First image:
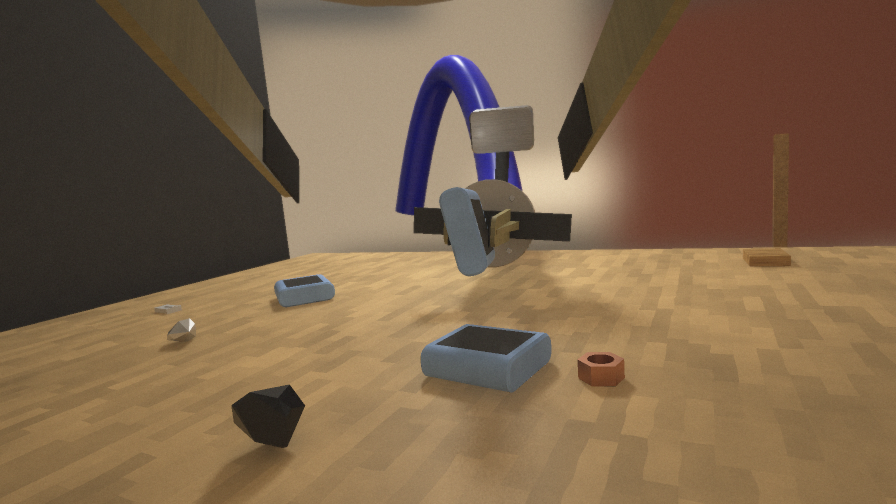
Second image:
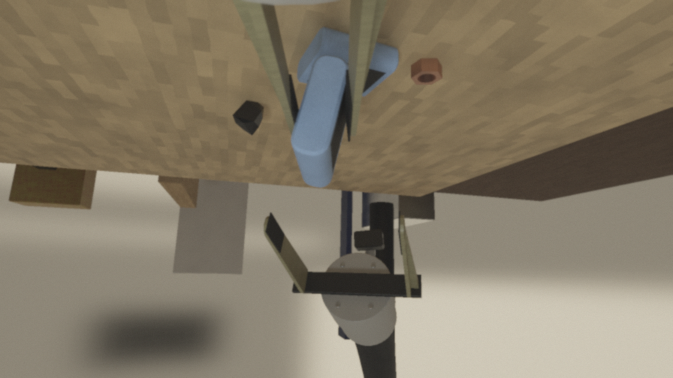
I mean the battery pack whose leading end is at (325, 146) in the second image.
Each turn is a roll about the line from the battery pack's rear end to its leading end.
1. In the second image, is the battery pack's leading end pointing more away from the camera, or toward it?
Away

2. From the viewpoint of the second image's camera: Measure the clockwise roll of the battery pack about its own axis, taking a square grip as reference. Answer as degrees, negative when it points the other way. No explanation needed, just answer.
19
